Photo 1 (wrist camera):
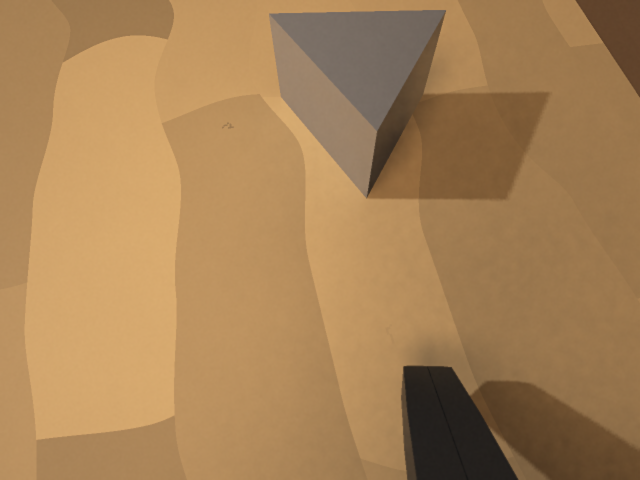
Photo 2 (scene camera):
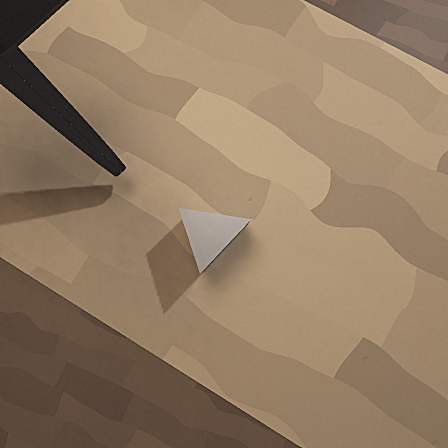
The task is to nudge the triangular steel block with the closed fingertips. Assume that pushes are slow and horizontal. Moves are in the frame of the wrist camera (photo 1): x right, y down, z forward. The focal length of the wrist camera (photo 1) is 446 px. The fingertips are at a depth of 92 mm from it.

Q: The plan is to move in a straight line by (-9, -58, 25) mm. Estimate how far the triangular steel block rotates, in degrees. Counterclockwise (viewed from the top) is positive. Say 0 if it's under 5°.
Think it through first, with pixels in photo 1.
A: The push goes from (424, 378) to (369, 128).
In photo 1, it goes mostly up.
The center of mass is at (359, 92).
The push's line passes through the center of mass.
Pushing up, through the center of mass, slides it with almost no turn.
Answer: 0
